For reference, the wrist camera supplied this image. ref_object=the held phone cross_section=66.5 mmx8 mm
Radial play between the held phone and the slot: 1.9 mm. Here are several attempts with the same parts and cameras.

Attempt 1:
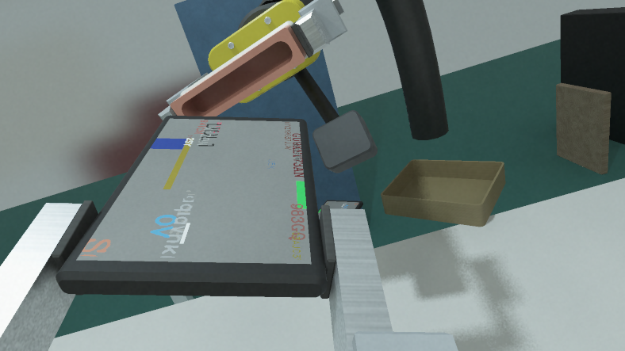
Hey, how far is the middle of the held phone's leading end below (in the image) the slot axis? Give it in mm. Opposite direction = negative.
11.6
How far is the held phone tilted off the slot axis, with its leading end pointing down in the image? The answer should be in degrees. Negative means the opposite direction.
-5
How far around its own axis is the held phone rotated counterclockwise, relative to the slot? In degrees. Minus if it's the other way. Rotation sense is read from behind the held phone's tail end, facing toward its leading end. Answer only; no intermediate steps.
-34
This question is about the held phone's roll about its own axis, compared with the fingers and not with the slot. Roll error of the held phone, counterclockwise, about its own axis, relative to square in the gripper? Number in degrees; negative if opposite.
0

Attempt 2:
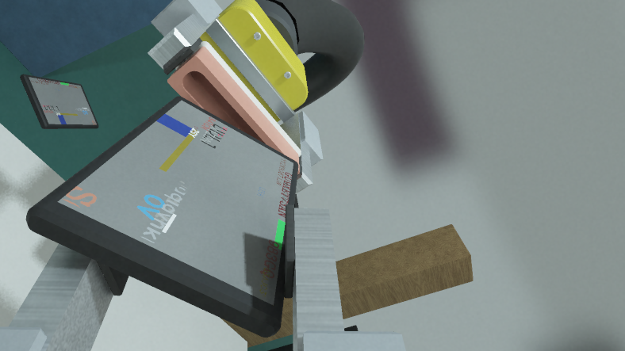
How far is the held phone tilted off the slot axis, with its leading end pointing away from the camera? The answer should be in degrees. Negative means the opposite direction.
4
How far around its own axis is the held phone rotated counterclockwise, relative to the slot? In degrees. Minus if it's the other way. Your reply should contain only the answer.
22
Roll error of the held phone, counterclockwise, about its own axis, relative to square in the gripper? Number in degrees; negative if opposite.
-29
